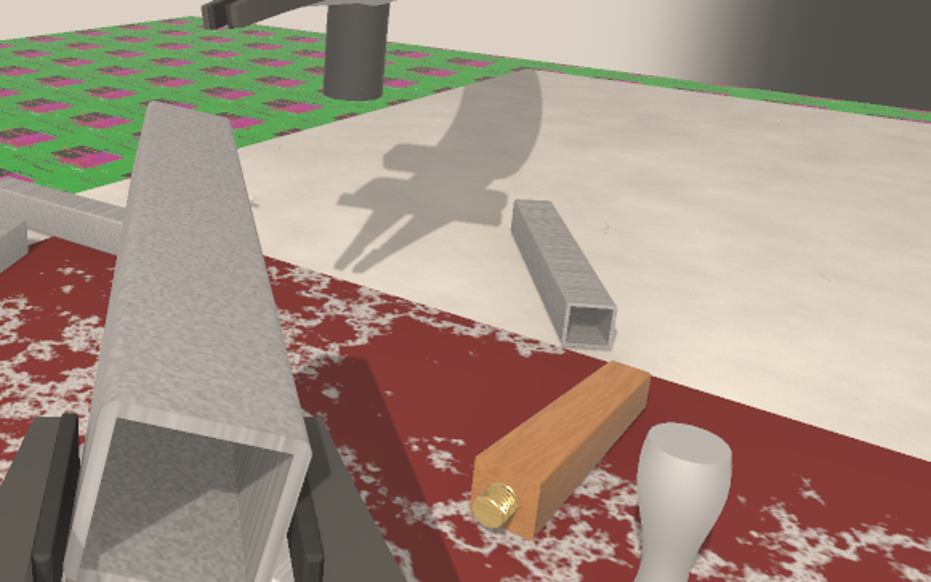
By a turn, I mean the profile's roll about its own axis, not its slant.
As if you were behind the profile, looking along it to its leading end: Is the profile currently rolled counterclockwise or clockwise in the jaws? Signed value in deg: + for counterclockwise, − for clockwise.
-13
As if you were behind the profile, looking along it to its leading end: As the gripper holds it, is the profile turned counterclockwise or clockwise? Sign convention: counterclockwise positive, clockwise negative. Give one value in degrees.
-13
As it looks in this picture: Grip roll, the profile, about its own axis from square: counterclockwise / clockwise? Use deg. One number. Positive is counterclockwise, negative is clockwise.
-13
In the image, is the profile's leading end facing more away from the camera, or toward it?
away
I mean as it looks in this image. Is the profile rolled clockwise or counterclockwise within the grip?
clockwise
